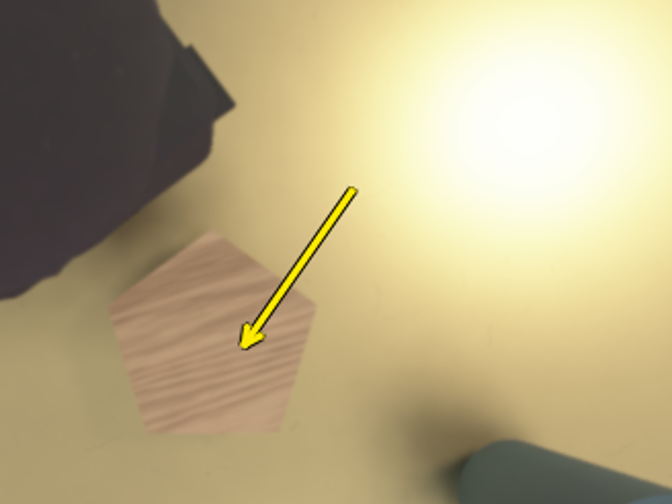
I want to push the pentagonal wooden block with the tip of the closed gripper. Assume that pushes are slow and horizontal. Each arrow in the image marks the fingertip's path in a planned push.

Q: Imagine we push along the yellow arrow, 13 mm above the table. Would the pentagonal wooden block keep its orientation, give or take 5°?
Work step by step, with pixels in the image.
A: The push goes from [352, 190] to [244, 344].
In the image, it goes mostly down.
The center of mass is at [211, 335].
The push's line passes right of the center of mass.
Pushing down, right of the center of mass, turns it clockwise.
Answer: No.
